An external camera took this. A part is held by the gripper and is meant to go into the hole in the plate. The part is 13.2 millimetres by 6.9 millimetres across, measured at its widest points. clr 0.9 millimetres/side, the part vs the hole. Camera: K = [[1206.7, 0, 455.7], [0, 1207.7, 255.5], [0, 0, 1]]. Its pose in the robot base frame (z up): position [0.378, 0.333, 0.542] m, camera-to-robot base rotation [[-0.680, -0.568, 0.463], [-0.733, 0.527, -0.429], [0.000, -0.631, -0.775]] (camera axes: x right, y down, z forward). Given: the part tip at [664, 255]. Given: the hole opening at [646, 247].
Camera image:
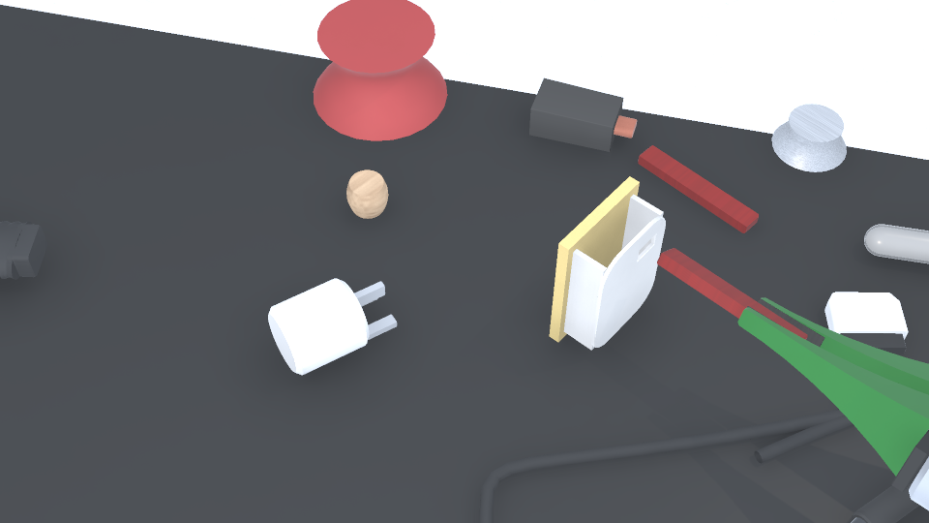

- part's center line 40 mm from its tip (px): [728, 297]
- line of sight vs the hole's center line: 73°
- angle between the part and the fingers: 2°
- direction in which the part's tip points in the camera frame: [-0.73, -0.53, 0.44]
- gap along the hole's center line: 12 mm
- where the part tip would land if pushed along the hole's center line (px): [646, 243]
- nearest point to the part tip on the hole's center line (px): [665, 259]
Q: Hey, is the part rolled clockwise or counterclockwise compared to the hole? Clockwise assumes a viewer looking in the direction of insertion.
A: clockwise
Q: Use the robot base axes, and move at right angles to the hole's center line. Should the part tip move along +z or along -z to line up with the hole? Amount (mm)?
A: -z, 5 mm
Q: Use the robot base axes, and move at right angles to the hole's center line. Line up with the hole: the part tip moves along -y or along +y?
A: -y
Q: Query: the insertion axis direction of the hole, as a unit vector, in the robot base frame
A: [0.99, 0.11, 0.00]
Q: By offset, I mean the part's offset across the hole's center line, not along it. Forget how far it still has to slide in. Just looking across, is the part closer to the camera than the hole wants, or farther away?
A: closer
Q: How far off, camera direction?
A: 5 mm too close to the camera.
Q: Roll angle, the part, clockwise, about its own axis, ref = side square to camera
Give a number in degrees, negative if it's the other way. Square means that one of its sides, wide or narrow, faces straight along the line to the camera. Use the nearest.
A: -25
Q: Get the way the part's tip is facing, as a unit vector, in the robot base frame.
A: [1.00, 0.07, 0.00]
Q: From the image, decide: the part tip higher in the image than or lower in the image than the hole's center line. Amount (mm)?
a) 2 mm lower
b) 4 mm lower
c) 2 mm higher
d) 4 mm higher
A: c
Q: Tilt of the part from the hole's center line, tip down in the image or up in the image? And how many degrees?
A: up, 2°
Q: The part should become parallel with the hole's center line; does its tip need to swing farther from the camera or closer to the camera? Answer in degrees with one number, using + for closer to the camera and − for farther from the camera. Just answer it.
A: 2
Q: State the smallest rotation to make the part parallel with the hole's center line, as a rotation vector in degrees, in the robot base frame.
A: [0, 0, 2]
